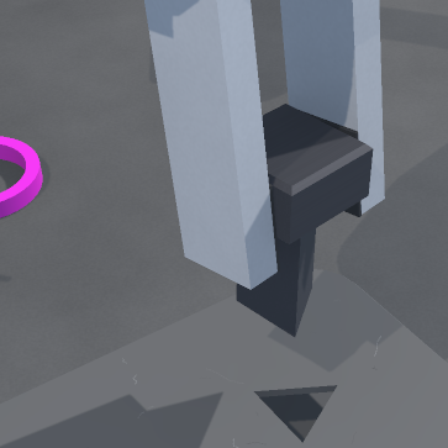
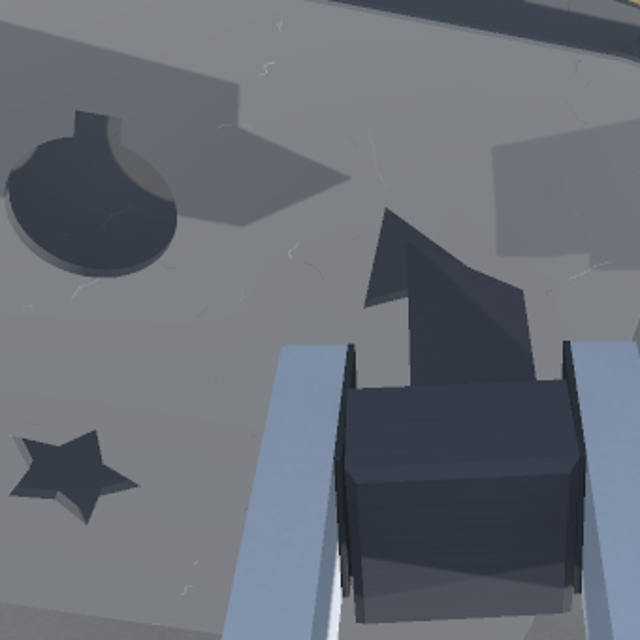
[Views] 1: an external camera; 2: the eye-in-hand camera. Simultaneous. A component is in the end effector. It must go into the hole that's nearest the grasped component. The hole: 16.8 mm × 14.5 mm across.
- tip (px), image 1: x=281, y=308
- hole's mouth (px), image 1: x=297, y=405
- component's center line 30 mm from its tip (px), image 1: x=287, y=175
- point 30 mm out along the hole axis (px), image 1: x=296, y=289
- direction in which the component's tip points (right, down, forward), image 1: [-0.03, 0.74, 0.67]
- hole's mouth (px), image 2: x=410, y=265
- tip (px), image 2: x=446, y=293
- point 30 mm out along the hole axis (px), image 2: x=397, y=432
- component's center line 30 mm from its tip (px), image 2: x=460, y=494
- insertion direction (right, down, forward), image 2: [0.01, -0.49, 0.87]
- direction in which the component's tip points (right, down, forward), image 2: [-0.06, -0.50, 0.86]
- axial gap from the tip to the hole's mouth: 16.8 mm
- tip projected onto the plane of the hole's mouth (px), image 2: x=450, y=209
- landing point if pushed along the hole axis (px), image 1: x=282, y=370
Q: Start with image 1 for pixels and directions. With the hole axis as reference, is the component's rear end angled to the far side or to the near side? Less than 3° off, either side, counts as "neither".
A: neither
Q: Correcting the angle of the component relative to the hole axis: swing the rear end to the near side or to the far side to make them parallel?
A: near side
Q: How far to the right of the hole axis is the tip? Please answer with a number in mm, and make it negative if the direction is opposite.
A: -2.8
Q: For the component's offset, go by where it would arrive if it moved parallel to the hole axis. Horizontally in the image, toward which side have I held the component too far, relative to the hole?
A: The left.
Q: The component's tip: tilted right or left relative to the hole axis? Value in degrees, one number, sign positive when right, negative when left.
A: -3
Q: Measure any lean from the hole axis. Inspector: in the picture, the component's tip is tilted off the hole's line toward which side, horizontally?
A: Left
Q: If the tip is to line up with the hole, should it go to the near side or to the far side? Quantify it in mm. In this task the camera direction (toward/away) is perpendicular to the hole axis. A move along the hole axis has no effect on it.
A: near side, 9.9 mm
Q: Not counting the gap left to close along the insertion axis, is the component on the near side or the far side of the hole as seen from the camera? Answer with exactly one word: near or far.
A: far
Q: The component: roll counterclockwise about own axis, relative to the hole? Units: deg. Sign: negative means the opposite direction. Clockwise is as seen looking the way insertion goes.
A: +12
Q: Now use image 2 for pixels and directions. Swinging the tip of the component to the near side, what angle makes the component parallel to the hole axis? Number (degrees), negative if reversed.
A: -1
